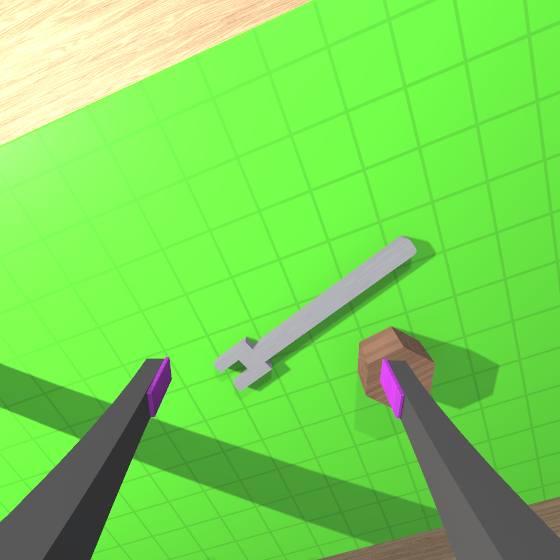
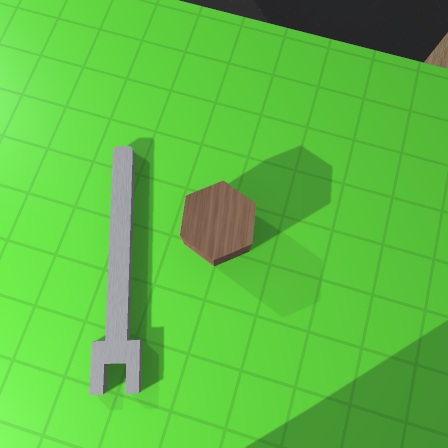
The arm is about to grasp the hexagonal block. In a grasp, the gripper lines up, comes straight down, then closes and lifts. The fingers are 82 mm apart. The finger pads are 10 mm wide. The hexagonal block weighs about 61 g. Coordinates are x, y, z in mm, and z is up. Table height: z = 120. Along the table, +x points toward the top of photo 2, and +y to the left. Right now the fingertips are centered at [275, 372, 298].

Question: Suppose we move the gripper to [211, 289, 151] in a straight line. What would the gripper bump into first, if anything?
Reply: Nothing
